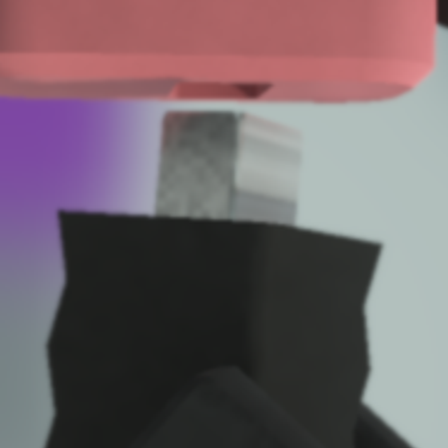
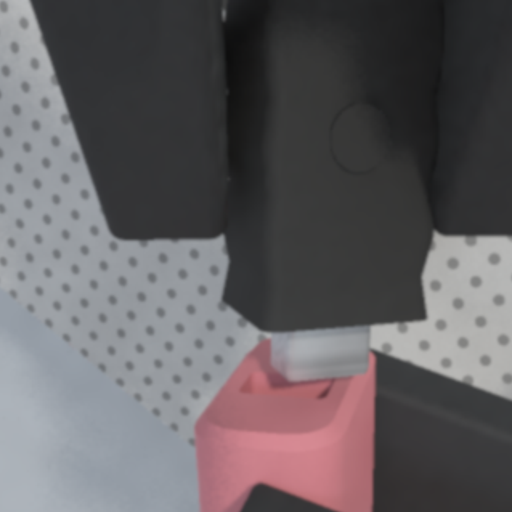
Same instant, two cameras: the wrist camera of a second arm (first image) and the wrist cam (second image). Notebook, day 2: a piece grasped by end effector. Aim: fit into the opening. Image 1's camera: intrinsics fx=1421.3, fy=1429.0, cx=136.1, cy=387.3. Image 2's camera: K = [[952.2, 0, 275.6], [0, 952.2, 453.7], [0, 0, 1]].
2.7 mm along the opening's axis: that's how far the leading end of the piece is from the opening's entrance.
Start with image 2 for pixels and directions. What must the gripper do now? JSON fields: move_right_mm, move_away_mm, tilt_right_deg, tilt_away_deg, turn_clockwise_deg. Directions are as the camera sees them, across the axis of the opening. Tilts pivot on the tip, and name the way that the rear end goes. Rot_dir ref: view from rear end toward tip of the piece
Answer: {"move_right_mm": -4.1, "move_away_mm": 1.8, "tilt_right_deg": -2, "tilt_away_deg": -4, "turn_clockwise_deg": 34}
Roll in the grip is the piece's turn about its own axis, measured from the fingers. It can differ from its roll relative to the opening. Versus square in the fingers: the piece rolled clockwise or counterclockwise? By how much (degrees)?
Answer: 19° counterclockwise
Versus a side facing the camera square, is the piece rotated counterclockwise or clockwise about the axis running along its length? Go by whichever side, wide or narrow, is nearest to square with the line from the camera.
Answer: Counterclockwise
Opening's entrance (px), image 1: (219, 91)
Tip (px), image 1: (235, 121)
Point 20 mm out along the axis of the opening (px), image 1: (214, 348)
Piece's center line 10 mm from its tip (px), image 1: (223, 255)
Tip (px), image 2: (319, 370)
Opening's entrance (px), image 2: (287, 384)
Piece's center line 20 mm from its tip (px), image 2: (324, 208)
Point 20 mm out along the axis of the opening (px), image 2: (284, 230)
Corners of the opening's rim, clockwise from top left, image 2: (252, 371), (336, 377), (325, 399), (237, 392)
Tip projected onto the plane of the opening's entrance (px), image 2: (319, 389)
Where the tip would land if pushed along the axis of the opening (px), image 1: (236, 84)
